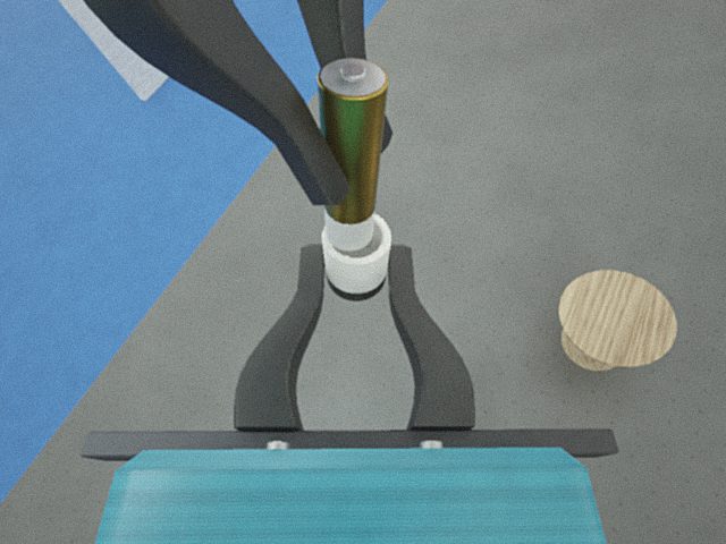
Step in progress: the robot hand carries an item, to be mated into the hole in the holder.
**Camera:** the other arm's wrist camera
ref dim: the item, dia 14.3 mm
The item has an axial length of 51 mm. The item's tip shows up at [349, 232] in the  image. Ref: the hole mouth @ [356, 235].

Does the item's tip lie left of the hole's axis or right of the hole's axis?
Left

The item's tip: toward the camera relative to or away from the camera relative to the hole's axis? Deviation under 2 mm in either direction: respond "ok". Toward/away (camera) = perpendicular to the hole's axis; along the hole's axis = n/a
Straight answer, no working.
ok

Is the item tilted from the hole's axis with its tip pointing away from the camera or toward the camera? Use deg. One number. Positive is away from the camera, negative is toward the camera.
-1

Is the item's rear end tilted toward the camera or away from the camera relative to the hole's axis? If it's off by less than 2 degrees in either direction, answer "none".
none
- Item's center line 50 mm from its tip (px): [353, 76]
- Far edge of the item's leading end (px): [349, 214]
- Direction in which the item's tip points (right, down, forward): [-0.05, 0.54, 0.84]
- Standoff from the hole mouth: 1.7 mm
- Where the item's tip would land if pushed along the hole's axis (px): [349, 235]
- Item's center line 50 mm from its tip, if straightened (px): [346, 77]
